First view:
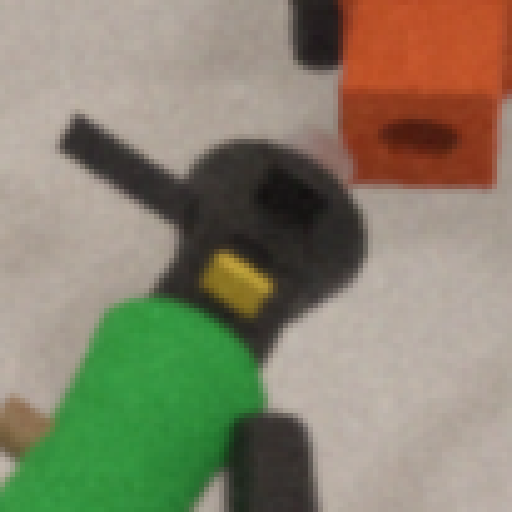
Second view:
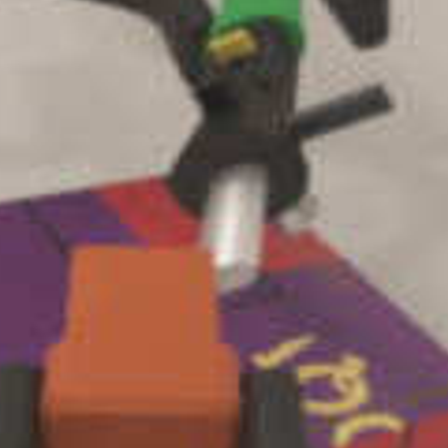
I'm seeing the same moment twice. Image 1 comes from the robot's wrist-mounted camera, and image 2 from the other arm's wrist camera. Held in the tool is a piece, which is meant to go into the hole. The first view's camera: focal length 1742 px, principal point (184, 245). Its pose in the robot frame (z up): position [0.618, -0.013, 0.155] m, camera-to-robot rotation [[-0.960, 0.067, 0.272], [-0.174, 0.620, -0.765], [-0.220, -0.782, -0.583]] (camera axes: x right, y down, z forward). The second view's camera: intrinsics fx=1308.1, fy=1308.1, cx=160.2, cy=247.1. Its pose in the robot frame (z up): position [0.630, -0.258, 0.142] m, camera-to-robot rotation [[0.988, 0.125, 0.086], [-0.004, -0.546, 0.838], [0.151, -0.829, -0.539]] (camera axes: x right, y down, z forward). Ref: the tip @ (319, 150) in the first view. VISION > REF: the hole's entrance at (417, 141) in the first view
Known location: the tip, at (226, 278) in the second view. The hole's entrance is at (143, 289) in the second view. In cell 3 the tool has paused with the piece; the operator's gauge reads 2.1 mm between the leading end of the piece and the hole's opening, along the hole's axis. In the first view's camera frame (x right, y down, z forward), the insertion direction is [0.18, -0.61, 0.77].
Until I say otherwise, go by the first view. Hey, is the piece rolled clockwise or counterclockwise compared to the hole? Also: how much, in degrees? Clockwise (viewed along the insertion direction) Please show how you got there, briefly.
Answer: Across its tip, its midline runs from (286, 128) to (352, 171)
Matched to the hole, that would run from (281, 146) to (357, 153)
So it's rolled about 31° clockwise
Final answer: Clockwise, 31°

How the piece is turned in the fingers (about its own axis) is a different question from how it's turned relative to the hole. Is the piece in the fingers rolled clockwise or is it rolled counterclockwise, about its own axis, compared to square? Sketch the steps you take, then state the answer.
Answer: Across its tip, its midline runs from (286, 128) to (352, 171)
Square in the fingers, that would run from (281, 143) to (357, 156)
So it's rolled about 25° clockwise
Final answer: Clockwise

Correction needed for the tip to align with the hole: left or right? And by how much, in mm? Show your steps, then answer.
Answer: Tip at (319, 150), hole at (417, 141)
Gap along the axis ≈ 2.1 mm
Pushed straight in, it lands at (322, 137)
Its miss has a component of 94.5 px left
Scale that way ≈ 10.86 px/mm
Offset = 94.5 / 10.86 = 8.7 mm
Final answer: Right, 8.7 mm

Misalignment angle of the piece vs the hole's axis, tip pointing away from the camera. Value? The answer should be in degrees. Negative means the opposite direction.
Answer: 10

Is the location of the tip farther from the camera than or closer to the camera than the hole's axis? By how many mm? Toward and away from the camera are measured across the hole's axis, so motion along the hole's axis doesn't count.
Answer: Farther, 1.3 mm

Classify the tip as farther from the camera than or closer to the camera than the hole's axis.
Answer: Farther

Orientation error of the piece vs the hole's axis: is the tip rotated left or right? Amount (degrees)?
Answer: Right, 9°

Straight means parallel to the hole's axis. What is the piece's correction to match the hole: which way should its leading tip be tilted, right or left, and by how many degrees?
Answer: Left, 9 degrees
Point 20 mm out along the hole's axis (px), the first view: (399, 275)
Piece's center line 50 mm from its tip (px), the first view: (138, 437)
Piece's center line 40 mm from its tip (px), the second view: (254, 54)
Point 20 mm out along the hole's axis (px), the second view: (144, 190)
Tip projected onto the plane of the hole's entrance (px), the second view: (226, 289)
